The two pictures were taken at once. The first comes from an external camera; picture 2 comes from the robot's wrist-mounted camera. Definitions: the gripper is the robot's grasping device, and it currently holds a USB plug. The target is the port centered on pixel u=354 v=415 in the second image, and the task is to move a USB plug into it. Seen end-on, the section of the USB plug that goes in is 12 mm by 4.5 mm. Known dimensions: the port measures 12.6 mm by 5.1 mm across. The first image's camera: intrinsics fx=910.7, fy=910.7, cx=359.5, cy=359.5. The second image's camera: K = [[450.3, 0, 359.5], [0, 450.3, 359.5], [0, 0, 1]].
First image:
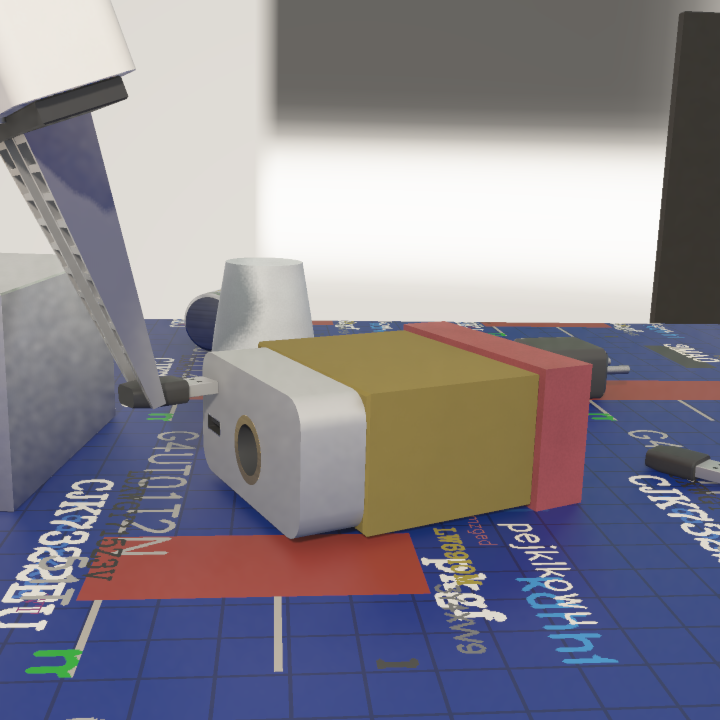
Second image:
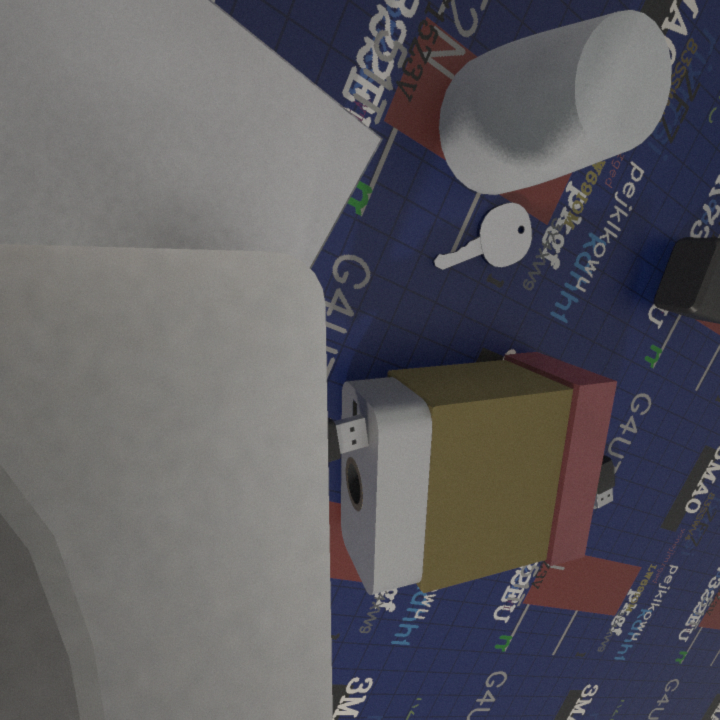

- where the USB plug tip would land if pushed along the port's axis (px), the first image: [213, 384]
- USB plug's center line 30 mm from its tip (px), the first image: [131, 395]
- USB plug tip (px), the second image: [365, 429]

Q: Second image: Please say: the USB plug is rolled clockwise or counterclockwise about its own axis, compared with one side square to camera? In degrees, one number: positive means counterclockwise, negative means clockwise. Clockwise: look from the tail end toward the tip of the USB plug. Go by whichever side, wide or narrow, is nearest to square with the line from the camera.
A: -25.6
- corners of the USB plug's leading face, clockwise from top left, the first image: [202, 376], [218, 381], [218, 393], [202, 388]
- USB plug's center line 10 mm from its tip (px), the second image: [340, 436]
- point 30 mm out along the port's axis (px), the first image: [131, 434]
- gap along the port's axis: 1.0 mm

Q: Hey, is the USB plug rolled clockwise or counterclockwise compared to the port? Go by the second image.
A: counterclockwise
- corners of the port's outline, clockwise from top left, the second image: [353, 399], [357, 404], [356, 432], [352, 427]

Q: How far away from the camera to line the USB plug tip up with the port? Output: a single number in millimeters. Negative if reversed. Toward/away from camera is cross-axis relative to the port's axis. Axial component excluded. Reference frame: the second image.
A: 13.8

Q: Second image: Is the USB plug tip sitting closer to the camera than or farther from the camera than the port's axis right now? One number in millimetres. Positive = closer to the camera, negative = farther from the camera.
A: 13.8
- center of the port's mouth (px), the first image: [213, 424]

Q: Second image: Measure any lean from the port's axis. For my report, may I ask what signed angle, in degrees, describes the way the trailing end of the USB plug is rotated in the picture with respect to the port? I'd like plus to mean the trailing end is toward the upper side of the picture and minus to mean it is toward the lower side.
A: -7.4°

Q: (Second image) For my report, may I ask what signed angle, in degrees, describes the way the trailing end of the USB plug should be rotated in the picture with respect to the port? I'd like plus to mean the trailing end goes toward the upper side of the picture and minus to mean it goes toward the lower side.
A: +7.4°
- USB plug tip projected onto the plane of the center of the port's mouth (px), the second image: [367, 429]
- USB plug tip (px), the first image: [210, 384]
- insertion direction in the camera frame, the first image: [0.87, -0.08, 0.48]
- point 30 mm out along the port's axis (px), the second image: [283, 424]

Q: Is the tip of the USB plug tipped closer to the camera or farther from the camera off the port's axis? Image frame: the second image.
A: closer
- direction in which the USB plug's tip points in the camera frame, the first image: [0.80, -0.11, 0.59]

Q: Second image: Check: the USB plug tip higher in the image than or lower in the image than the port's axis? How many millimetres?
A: lower, 6.1 mm

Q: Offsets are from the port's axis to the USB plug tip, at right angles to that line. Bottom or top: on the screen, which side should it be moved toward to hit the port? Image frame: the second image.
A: top
